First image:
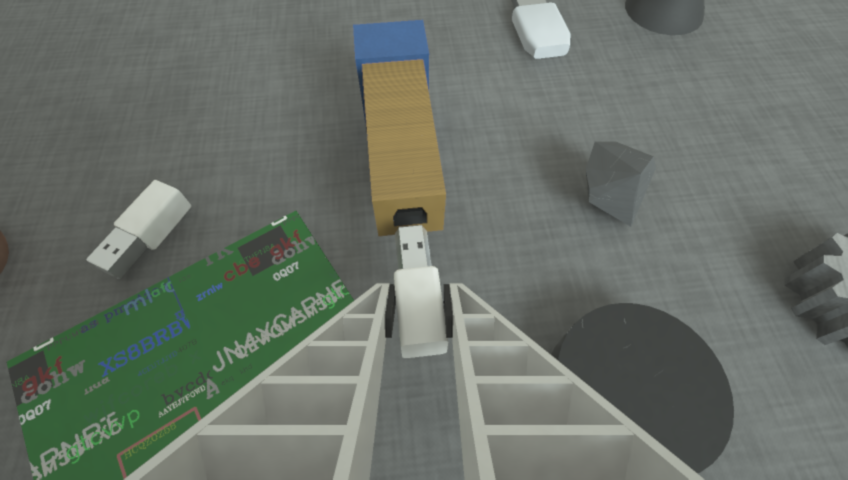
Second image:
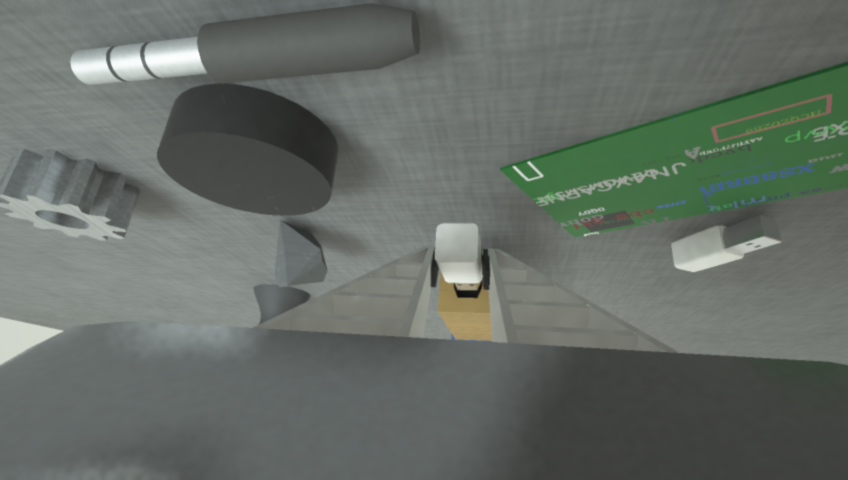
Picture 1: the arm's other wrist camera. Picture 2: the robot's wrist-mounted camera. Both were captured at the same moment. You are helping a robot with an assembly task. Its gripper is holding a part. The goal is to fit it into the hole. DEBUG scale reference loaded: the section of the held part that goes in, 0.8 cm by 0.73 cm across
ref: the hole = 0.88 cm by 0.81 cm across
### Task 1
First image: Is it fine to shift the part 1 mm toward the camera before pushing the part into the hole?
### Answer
Yes. It's already straight, so go ahead.
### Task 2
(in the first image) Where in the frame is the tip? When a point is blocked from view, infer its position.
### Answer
(410, 233)
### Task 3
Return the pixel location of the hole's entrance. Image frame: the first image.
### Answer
(410, 216)
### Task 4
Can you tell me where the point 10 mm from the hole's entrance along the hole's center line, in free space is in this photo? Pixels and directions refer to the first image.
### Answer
(414, 251)
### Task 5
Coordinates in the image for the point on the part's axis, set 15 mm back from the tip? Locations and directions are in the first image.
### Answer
(417, 288)
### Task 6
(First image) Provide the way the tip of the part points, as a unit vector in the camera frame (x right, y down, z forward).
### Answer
[-0.12, -0.86, 0.50]
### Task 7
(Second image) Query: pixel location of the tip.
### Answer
(467, 278)
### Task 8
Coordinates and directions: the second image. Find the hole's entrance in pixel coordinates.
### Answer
(467, 285)
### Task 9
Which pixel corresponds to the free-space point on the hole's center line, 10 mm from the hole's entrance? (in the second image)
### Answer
(464, 275)
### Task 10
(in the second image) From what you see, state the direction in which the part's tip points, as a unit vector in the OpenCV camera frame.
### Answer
[0.18, 0.36, 0.92]
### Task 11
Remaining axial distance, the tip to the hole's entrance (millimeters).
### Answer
4 mm
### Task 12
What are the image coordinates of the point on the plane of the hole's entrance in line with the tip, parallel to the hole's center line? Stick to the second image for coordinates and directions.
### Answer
(469, 282)
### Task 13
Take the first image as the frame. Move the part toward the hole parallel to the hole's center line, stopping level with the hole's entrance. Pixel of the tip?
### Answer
(408, 218)
